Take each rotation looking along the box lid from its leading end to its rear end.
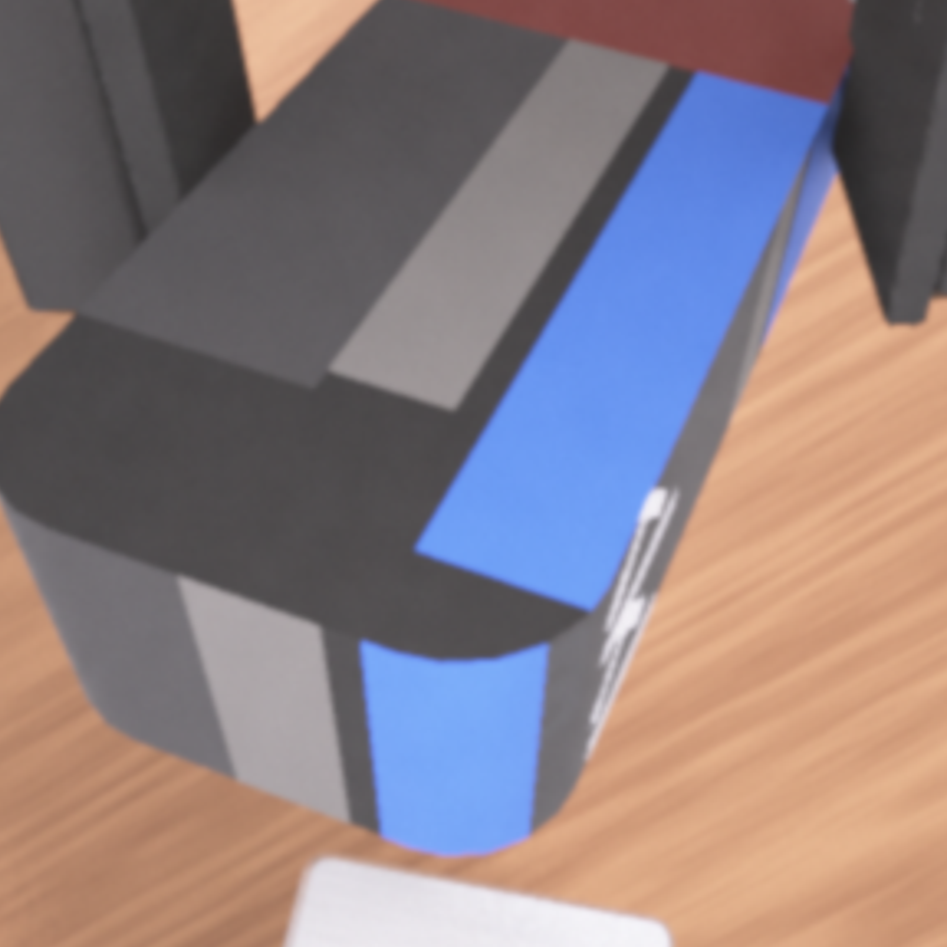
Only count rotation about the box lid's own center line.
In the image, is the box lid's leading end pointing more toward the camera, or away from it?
away

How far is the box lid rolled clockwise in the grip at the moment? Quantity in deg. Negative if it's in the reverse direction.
-22

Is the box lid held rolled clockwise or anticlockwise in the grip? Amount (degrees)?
22 deg anticlockwise
